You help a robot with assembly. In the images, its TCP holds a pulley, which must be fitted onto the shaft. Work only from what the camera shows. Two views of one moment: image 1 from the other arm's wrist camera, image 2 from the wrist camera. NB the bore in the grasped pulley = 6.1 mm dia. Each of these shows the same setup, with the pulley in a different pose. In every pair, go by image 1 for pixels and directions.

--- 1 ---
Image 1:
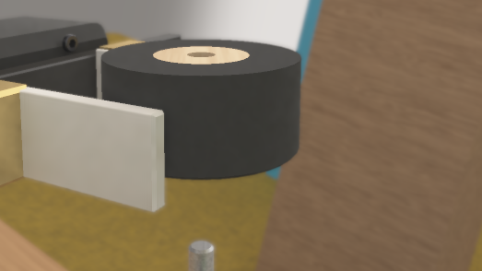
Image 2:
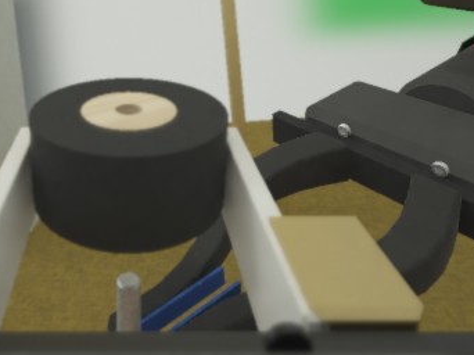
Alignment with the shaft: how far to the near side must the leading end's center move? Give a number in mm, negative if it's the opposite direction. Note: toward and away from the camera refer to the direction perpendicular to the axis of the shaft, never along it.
0.0
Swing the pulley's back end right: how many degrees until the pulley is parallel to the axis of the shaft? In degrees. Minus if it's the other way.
0
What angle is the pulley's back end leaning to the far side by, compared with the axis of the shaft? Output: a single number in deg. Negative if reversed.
0
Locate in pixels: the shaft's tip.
(201, 245)

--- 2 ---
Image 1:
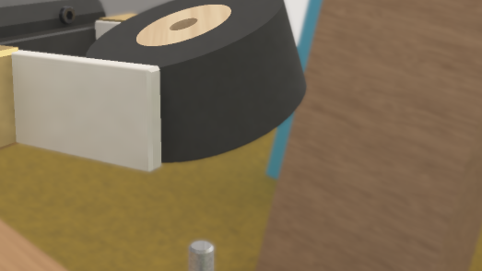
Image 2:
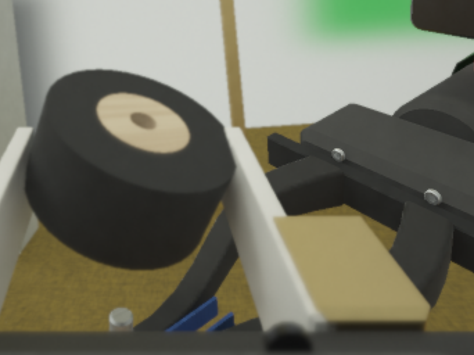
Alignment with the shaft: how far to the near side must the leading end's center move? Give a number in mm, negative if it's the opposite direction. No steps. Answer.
0.0
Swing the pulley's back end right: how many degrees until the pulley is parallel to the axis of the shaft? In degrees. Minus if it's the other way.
17
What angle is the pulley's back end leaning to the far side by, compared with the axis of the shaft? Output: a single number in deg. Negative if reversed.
-11
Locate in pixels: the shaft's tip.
(201, 245)
